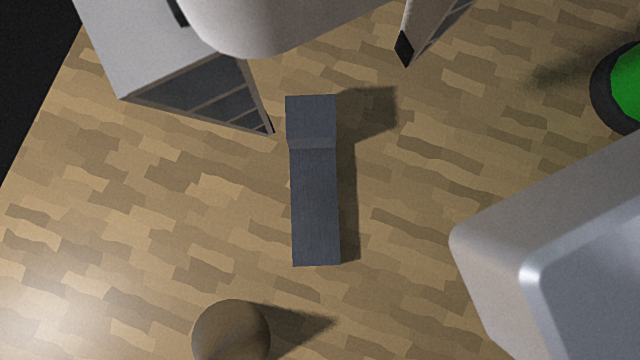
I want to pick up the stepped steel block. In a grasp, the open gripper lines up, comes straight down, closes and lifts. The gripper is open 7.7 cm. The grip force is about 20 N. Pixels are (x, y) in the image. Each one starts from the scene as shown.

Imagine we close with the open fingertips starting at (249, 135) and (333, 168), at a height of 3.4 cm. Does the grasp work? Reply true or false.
false

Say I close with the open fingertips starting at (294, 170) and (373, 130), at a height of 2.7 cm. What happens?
It slips out as the fingers close.
